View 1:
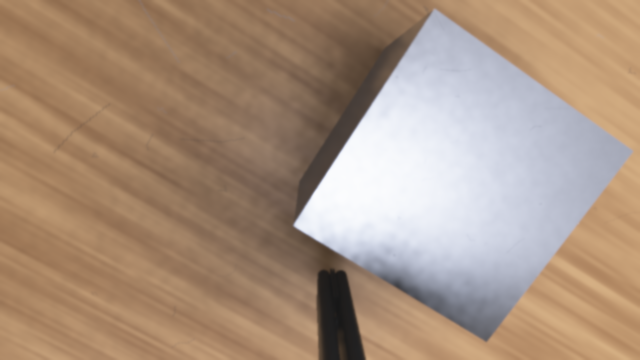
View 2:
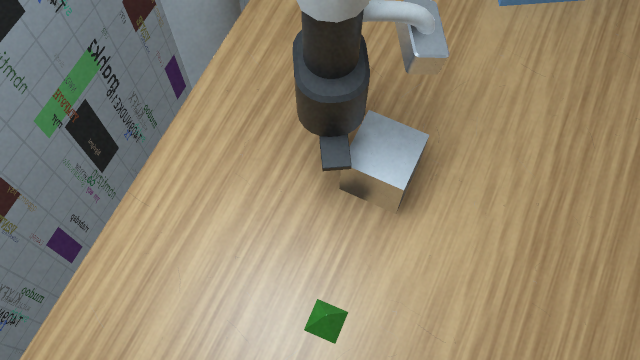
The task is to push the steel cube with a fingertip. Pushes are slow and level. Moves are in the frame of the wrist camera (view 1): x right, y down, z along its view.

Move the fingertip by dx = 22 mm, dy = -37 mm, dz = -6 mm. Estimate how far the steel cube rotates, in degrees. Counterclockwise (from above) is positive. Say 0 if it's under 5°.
0
